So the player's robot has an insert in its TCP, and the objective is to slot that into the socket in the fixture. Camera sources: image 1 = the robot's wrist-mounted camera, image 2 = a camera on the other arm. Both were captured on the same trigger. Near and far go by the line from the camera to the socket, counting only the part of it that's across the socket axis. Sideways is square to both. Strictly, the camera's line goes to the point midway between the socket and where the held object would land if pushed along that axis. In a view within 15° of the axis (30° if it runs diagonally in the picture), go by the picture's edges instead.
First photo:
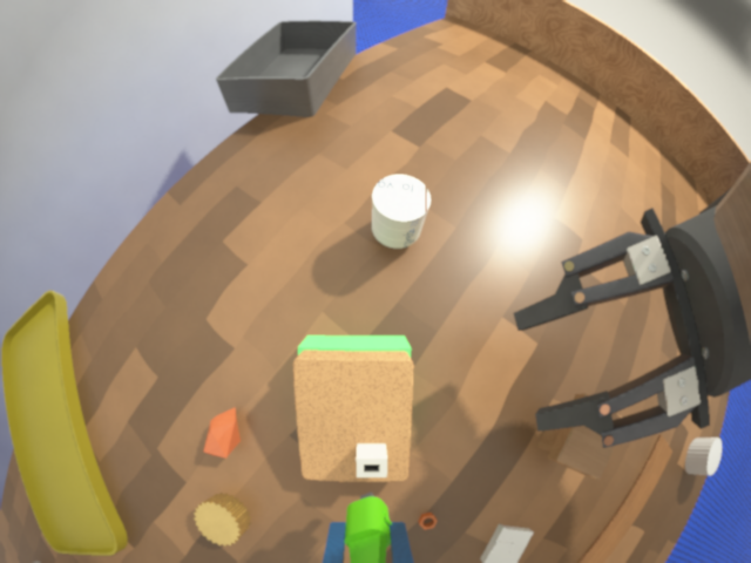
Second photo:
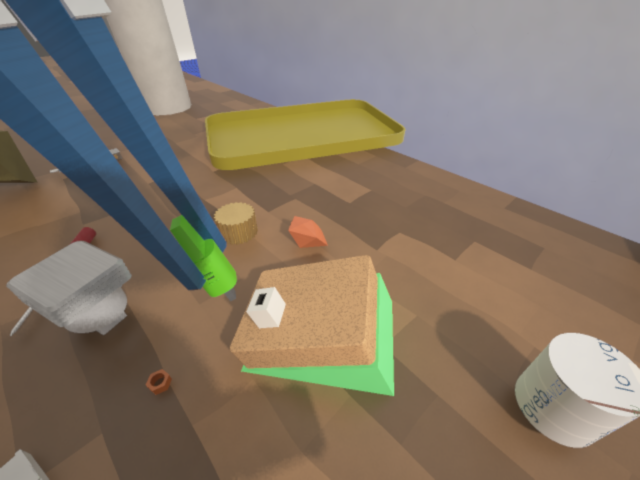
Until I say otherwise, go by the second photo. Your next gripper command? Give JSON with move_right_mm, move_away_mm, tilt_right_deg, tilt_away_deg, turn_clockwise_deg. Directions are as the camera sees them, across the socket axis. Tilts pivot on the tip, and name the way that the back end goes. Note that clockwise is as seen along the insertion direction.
{"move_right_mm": 10.1, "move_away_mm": -13.3, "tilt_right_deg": 0, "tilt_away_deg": 0, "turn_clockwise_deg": 29}
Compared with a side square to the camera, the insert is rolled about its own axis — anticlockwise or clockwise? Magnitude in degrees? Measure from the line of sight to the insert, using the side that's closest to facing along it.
Unclear from this view: somewhere between 44 degrees clockwise and 13 degrees clockwise. A closer look or another angle would help.
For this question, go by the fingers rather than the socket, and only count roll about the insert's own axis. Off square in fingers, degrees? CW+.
-29°
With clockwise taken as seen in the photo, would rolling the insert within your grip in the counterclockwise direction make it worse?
Yes
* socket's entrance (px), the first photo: [371, 468]
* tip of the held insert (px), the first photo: [367, 496]
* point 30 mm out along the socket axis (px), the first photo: [373, 509]
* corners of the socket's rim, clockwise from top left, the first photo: [364, 464], [379, 464], [379, 471], [364, 471]
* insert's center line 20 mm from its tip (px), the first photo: [367, 523]
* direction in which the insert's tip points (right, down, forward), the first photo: [-0.03, 0.00, 1.00]
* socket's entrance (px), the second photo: [260, 299]
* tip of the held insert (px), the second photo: [233, 296]
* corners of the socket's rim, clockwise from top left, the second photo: [259, 294], [266, 293], [262, 304], [255, 305]
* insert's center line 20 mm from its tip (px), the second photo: [212, 269]
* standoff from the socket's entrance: 2.3 mm
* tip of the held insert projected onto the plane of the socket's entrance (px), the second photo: [235, 299]
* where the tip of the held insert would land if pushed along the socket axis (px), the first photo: [367, 493]
